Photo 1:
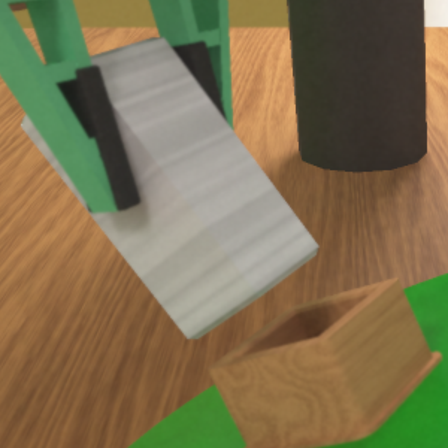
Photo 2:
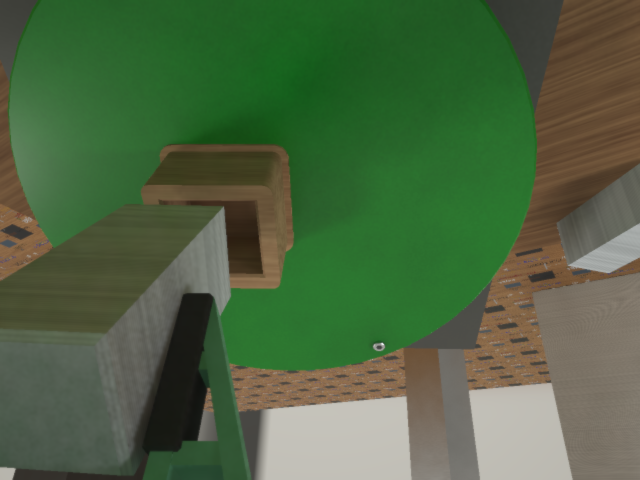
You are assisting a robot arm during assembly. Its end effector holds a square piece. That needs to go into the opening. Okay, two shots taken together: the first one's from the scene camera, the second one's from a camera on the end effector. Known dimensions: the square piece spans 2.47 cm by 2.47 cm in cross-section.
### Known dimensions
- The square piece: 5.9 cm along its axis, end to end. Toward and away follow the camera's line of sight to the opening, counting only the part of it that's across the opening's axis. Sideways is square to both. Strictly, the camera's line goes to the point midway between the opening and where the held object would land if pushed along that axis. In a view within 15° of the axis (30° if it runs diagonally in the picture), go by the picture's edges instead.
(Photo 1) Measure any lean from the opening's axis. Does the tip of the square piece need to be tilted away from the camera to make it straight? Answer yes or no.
yes
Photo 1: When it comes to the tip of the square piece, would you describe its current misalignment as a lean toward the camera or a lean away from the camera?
Toward
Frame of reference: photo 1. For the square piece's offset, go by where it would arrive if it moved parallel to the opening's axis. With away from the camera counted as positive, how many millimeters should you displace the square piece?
1.2 mm
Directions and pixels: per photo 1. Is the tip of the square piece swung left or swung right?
It's swung right.
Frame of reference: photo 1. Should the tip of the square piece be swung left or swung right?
It should be swung left.
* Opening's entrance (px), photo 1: [305, 322]
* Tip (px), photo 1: [258, 296]
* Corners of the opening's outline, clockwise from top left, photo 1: [232, 357], [295, 310], [374, 289], [317, 335]
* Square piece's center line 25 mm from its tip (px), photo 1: [188, 204]
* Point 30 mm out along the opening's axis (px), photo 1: [248, 202]
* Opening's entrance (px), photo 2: [214, 240]
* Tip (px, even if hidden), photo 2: [181, 249]
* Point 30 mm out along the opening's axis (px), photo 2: [184, 316]
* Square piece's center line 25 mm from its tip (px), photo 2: [138, 295]
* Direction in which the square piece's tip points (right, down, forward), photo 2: [0.08, -0.36, 0.93]
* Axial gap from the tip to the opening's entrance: 10.3 mm
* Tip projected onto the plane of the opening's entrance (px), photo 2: [192, 227]
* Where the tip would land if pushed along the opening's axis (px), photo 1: [277, 336]
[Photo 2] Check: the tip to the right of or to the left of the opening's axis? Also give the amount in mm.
6.9 mm left
